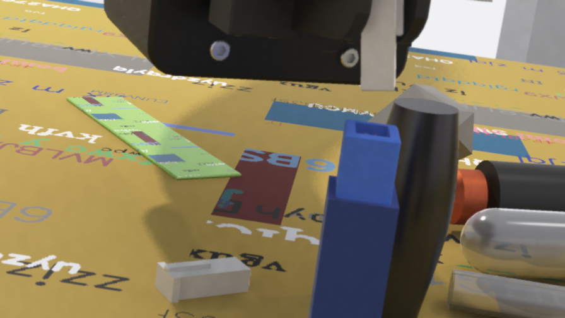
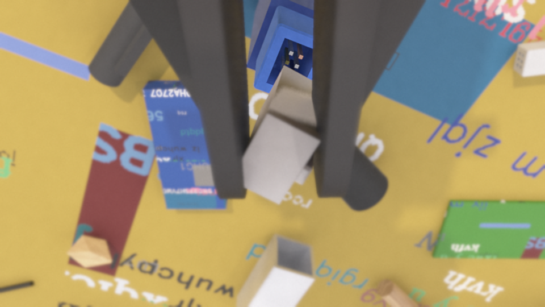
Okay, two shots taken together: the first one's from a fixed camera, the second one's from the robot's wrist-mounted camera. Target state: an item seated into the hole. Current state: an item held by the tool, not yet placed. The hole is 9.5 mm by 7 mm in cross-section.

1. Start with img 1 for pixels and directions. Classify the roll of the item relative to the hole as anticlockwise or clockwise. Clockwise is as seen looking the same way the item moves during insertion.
Clockwise

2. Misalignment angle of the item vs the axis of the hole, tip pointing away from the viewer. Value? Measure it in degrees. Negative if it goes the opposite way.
-2

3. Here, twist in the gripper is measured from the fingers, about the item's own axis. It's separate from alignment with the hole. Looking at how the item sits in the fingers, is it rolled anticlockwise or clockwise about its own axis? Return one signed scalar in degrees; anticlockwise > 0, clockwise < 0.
-28

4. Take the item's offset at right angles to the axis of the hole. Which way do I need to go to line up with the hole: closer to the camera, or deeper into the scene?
Deeper into the scene.

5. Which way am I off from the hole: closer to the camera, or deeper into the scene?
Closer to the camera.

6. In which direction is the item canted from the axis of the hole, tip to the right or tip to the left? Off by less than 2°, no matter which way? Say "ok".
Right

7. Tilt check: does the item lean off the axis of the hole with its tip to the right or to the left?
Right

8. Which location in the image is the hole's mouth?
(372, 129)

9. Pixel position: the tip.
(378, 88)

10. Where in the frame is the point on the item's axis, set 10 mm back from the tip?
(379, 37)

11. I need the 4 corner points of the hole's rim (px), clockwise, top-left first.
(355, 121), (388, 126), (390, 137), (355, 132)

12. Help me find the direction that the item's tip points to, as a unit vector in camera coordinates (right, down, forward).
[0.01, 0.98, 0.22]

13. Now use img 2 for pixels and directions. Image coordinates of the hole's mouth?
(292, 67)

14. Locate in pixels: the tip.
(288, 96)

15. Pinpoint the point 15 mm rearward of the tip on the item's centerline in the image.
(280, 132)

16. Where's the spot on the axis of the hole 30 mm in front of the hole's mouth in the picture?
(300, 155)

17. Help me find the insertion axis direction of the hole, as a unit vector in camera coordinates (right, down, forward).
[0.01, -0.55, 0.83]

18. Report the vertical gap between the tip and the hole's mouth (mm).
9.1

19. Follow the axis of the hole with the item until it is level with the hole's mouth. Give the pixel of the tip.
(287, 75)

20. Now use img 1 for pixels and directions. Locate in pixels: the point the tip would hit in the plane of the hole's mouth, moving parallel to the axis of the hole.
(371, 131)
